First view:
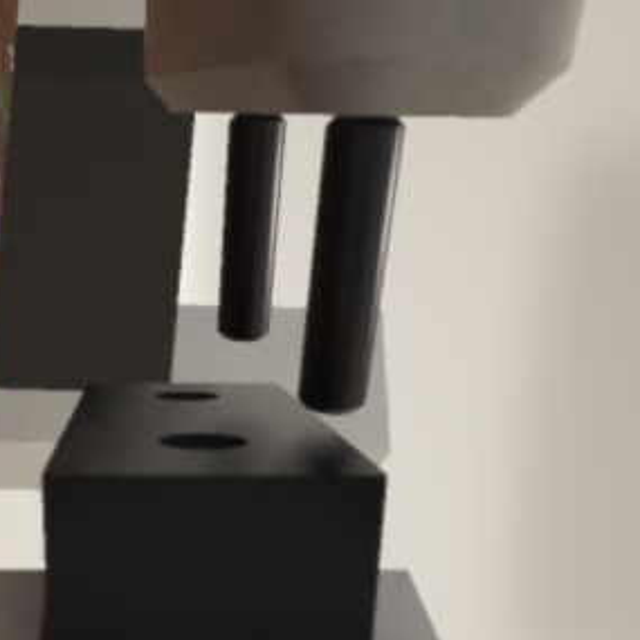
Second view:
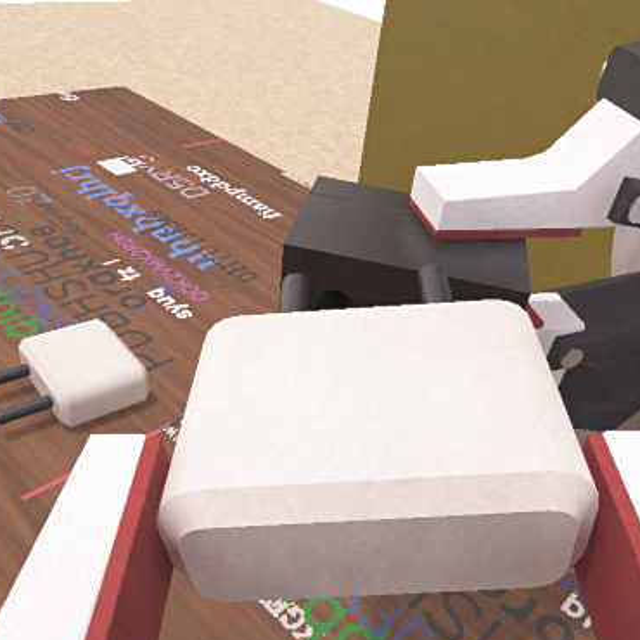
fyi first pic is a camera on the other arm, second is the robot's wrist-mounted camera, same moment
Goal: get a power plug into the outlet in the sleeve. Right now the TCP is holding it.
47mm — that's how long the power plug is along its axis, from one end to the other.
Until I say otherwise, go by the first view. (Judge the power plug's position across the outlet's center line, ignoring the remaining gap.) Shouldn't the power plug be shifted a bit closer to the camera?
Yes

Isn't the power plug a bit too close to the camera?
No

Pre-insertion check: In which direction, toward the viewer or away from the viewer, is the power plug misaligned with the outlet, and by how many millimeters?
Away from the viewer, 6.3 mm

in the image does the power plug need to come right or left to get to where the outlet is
left

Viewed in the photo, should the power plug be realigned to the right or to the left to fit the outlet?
Left

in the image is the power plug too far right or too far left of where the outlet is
too far right

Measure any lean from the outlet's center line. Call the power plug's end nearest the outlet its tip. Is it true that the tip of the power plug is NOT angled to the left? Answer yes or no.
no

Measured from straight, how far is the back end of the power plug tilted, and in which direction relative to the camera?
9°, toward the camera
